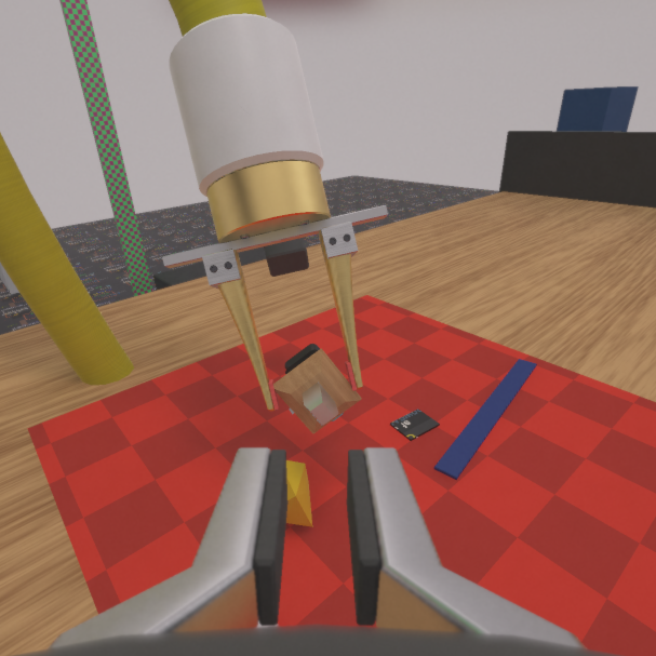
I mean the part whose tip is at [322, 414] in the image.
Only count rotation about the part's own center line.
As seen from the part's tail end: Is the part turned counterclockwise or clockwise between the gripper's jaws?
Clockwise
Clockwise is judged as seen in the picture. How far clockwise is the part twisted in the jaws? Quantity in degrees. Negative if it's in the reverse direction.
-25
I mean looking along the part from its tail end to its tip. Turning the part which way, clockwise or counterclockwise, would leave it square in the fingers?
Counterclockwise
